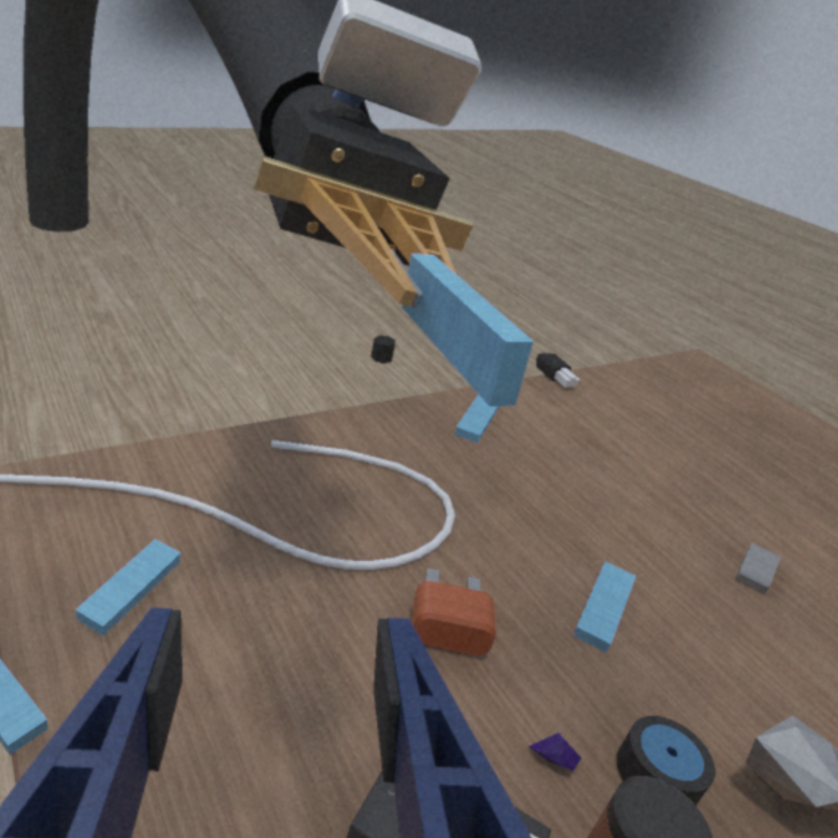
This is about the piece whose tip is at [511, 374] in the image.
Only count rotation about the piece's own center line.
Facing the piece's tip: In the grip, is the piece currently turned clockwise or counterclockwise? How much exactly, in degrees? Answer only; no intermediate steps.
13° counterclockwise
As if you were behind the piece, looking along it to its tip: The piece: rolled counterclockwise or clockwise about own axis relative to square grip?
clockwise
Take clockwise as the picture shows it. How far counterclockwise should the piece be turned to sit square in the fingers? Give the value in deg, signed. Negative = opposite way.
-13
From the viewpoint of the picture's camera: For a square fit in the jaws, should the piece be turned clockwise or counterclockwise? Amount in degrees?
13° clockwise
